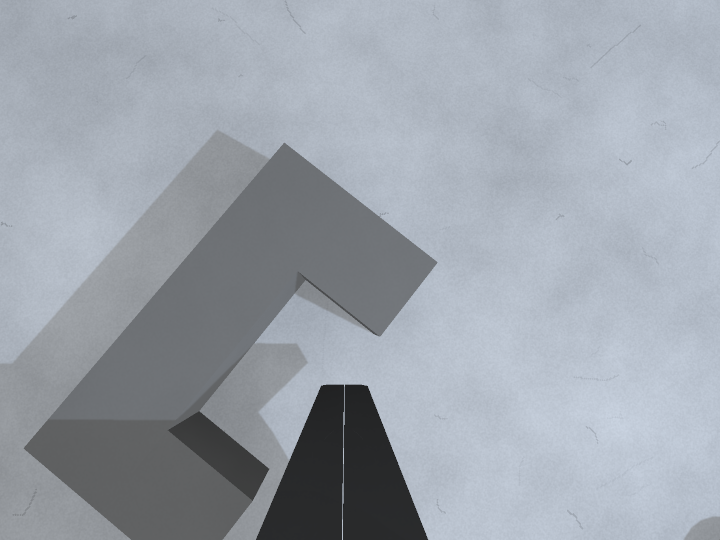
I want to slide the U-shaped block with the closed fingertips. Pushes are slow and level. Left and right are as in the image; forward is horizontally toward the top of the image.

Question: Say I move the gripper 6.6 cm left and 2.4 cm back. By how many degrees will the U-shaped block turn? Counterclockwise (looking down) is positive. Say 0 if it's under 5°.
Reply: -27

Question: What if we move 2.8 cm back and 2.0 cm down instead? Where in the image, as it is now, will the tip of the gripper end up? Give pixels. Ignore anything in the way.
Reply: (344, 463)
